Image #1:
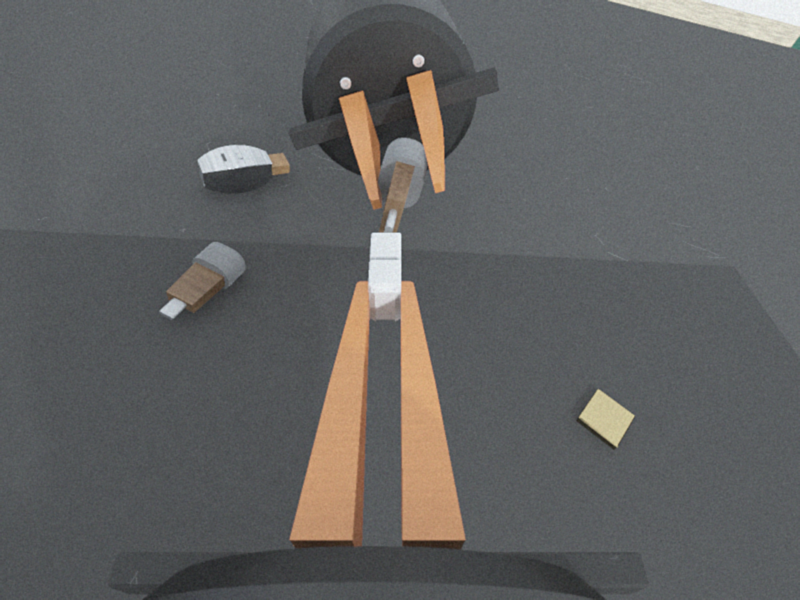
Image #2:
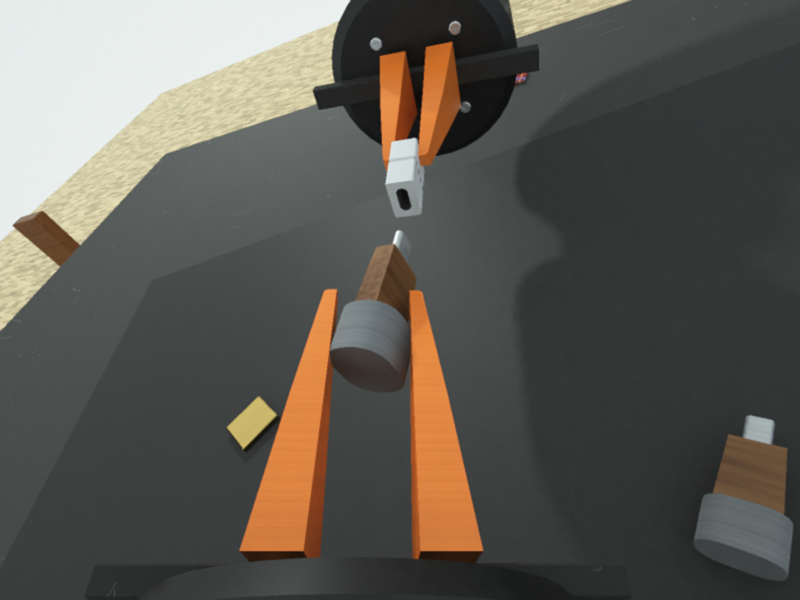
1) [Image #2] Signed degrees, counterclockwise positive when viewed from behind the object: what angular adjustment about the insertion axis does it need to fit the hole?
-13
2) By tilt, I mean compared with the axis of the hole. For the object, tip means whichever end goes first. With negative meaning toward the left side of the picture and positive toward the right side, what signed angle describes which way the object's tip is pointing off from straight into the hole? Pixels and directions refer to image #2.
+7°
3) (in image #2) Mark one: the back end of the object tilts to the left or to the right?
left
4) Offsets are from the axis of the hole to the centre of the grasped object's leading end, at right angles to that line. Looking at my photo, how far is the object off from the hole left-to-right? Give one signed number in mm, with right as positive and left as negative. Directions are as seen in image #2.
+1.3 mm
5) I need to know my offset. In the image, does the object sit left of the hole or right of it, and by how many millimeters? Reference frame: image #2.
Right of it, 1.3 mm
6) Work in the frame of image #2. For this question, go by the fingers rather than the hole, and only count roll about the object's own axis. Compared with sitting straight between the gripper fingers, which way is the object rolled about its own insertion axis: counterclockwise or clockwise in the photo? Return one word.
counterclockwise
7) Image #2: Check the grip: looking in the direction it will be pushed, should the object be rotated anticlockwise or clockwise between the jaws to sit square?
It should be rotated clockwise between the jaws.
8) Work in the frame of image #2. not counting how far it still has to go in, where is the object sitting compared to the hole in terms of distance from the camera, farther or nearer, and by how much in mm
farther, 4.0 mm
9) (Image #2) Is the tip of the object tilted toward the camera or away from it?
toward
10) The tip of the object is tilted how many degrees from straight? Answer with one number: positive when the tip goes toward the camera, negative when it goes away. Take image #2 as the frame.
+2°
